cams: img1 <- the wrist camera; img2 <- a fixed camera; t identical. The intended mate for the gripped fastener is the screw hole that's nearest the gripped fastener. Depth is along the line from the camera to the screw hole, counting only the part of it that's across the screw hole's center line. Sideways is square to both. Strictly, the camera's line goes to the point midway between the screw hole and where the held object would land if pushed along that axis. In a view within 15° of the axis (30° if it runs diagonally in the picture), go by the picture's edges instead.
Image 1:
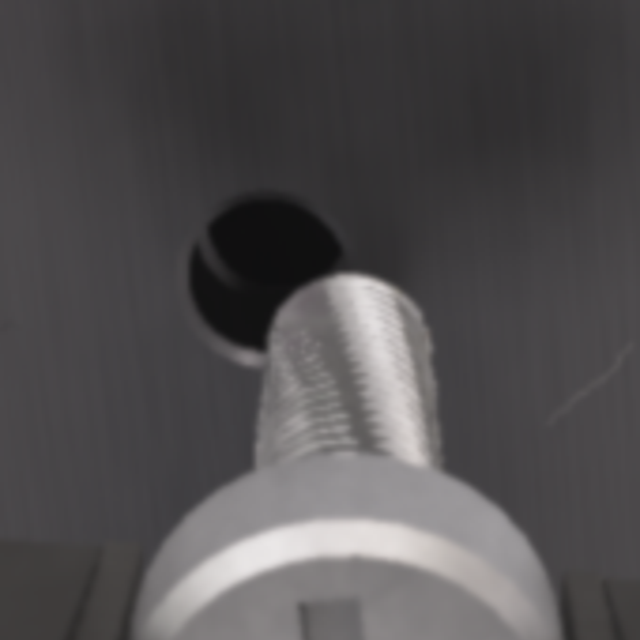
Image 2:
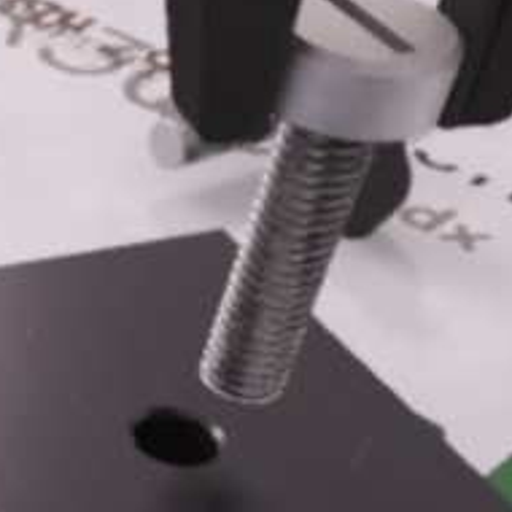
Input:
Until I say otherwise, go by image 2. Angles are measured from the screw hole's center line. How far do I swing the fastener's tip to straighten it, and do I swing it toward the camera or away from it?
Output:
1.6°, toward the camera
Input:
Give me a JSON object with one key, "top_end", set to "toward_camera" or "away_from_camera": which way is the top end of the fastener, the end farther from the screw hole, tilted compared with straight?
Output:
{"top_end": "toward_camera"}
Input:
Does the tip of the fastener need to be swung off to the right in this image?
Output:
Yes.
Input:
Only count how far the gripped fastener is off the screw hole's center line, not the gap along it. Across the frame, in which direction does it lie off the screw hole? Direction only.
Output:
right
